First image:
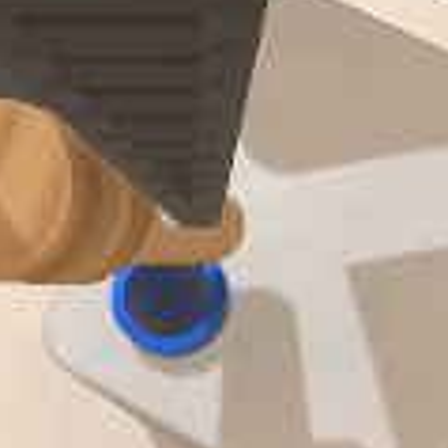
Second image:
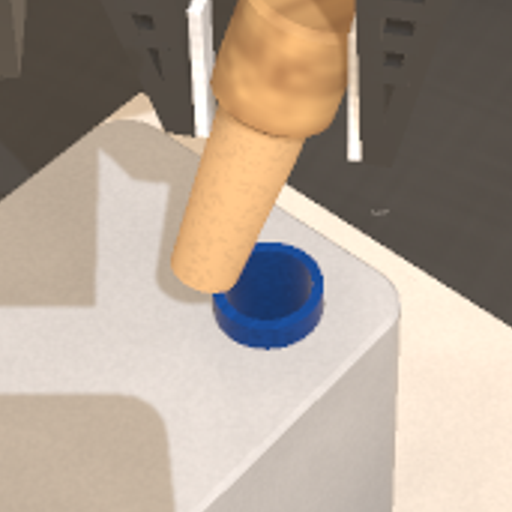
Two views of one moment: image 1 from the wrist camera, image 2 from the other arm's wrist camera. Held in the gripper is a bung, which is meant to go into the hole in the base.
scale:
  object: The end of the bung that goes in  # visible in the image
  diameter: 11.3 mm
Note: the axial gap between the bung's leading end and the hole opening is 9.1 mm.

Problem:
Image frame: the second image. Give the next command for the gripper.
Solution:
Tilt the bung's top 19.3° left and 8.8° toward the camera, pivoting on its tip. Shift the bung 8.2 mm right and 3.9 mm away from the camera. Then slide it straight in.
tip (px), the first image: (211, 225)
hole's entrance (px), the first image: (168, 293)
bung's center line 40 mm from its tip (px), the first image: (10, 192)
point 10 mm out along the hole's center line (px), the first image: (151, 272)
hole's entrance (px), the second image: (268, 284)
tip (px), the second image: (204, 268)
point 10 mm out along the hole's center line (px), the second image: (266, 236)
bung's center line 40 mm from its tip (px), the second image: (301, 21)
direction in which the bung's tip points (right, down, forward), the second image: [-0.35, 0.79, 0.50]
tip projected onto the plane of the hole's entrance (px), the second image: (207, 312)
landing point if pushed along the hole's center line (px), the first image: (223, 248)
